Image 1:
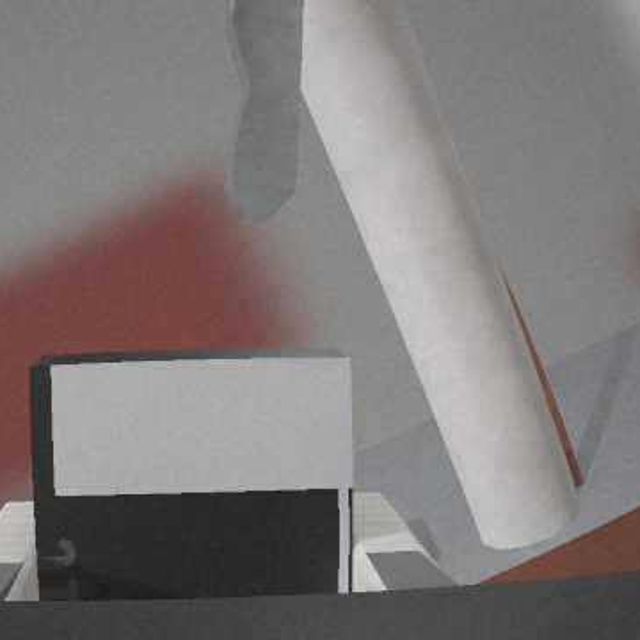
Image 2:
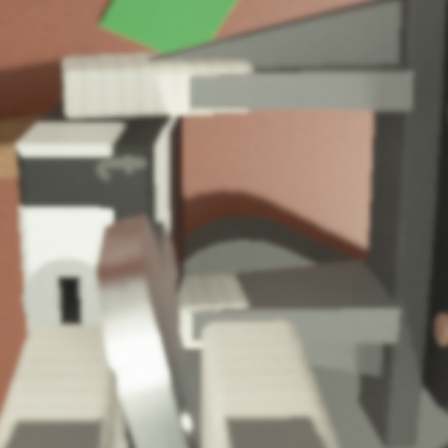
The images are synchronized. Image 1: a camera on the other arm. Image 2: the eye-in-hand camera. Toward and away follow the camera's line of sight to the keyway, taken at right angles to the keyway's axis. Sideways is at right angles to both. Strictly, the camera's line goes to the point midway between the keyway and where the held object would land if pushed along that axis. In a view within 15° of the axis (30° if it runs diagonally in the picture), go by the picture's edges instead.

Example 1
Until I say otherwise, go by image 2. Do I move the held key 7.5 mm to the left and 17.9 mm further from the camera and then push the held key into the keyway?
No. Tilt the held key's rear end 5 deg to the left and 8 deg further from the camera, pivoting on its tip. Twist it 14 deg clockwise, as seen from its rear end. Then make that move, and slide it straight in.
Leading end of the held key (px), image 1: [253, 220]
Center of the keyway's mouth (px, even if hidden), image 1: [128, 362]
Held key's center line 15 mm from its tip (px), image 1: [261, 72]
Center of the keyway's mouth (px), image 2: [70, 302]
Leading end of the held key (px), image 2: [161, 244]
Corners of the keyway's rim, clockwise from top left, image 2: [57, 275], [80, 276], [83, 329], [60, 328]
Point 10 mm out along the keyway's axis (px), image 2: [54, 332]
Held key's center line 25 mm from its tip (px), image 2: [162, 309]
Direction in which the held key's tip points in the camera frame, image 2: [-0.02, -0.30, 0.95]
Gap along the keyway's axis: 11.7 mm
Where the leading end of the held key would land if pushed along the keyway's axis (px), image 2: [172, 214]
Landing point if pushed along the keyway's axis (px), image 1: [257, 343]

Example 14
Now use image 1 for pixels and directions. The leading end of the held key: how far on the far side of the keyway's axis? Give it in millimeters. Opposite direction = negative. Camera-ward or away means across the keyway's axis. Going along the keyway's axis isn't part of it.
-14.5

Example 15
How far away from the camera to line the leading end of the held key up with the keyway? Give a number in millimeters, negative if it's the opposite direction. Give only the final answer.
14.5
